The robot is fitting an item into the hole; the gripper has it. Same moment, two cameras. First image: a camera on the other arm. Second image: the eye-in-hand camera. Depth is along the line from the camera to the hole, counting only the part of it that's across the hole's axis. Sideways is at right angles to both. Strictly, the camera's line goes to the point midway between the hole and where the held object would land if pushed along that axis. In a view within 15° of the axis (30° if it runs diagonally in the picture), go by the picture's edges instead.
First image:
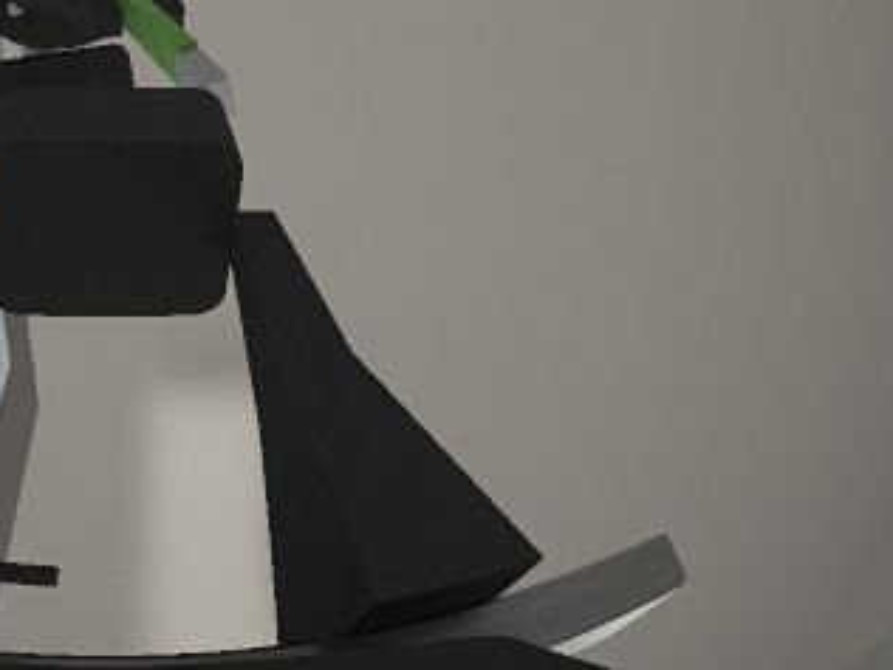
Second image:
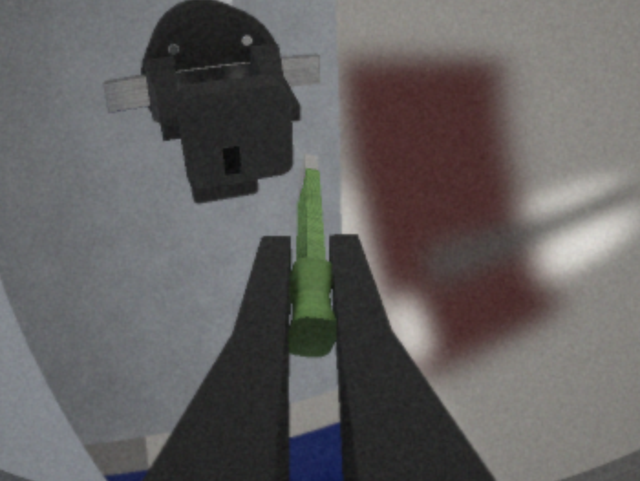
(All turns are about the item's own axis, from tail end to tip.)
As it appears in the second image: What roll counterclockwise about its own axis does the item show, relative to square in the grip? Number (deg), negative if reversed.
-15

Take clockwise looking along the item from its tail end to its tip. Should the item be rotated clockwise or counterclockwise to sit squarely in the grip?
Counterclockwise

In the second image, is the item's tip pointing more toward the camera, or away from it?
Away
